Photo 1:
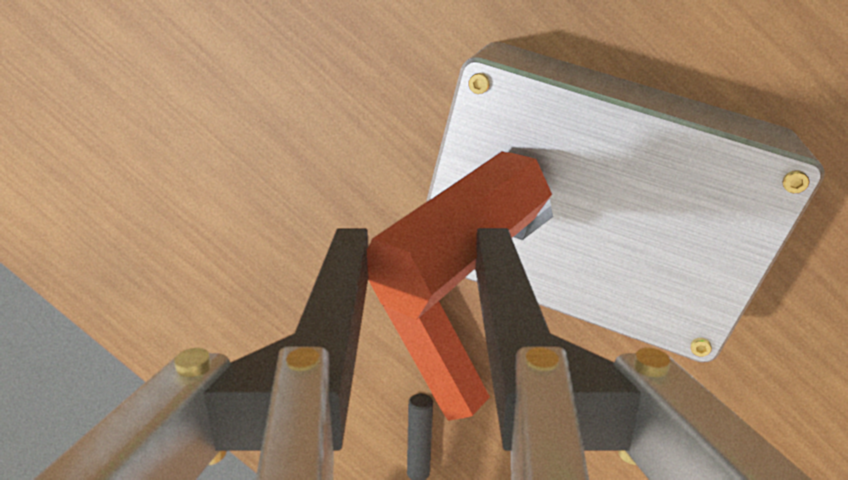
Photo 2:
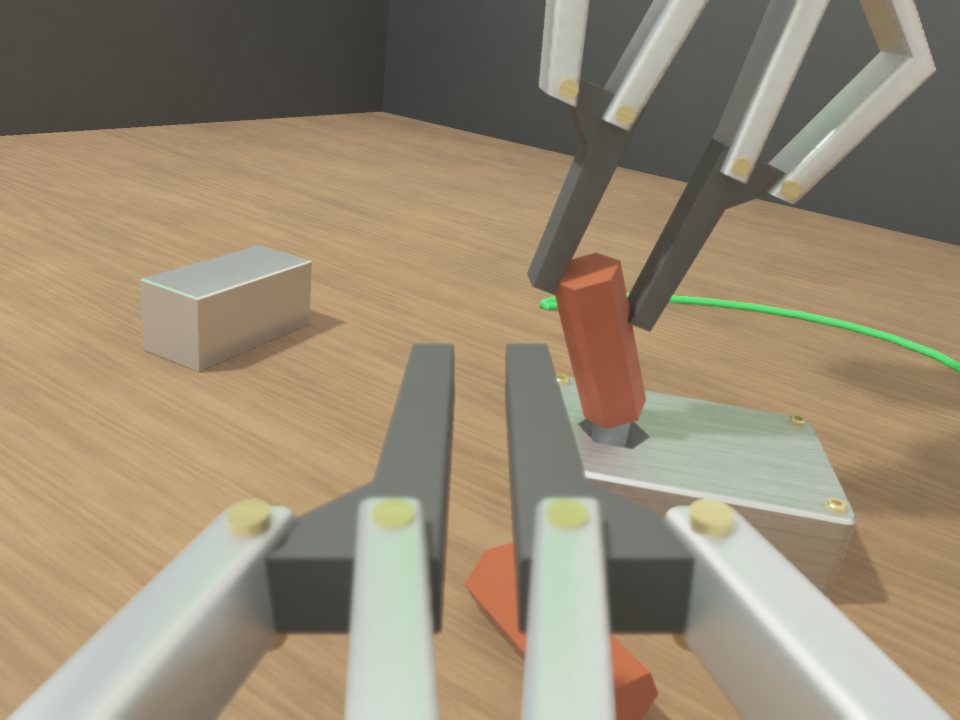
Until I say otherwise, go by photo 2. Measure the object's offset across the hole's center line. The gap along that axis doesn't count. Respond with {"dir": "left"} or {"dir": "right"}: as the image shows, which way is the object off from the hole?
{"dir": "left"}

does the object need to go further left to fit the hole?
no

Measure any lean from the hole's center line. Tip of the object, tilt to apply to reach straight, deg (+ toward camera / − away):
15°

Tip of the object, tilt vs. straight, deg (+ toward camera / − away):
-15°

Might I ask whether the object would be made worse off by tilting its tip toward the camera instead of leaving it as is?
No

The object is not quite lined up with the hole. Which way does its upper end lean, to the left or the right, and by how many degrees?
To the left, 18°

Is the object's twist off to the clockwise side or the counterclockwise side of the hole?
counterclockwise

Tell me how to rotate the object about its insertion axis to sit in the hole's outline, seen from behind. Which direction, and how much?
Clockwise, 14 degrees

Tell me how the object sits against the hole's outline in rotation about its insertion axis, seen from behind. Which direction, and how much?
Counterclockwise, 14 degrees

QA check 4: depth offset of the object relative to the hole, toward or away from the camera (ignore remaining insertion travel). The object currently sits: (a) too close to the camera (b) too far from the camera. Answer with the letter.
b

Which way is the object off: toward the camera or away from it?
Away from the camera, 6.7 mm.

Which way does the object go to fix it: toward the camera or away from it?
Toward the camera, 6.7 mm.
